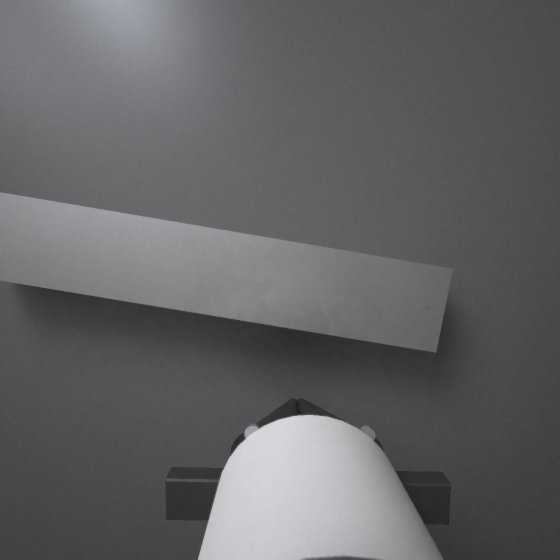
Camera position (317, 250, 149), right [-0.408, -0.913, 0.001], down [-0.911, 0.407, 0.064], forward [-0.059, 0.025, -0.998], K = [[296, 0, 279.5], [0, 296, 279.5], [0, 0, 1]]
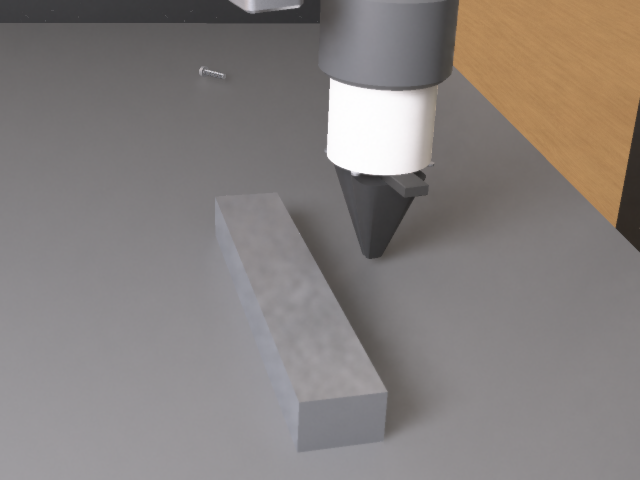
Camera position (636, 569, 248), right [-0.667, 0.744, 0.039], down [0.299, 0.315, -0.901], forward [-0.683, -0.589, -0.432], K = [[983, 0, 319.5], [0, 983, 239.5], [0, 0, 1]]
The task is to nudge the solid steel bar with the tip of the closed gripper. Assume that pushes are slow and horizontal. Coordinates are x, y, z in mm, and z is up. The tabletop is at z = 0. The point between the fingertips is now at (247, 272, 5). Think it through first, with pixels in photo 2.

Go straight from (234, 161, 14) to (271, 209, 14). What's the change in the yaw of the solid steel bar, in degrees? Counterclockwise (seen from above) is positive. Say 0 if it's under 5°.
Center of mass: (285, 298)
Path: (247, 179) to (260, 218)
The line of the push goes through the center of mass.
That leaves almost no lever to turn it.
Answer: 0
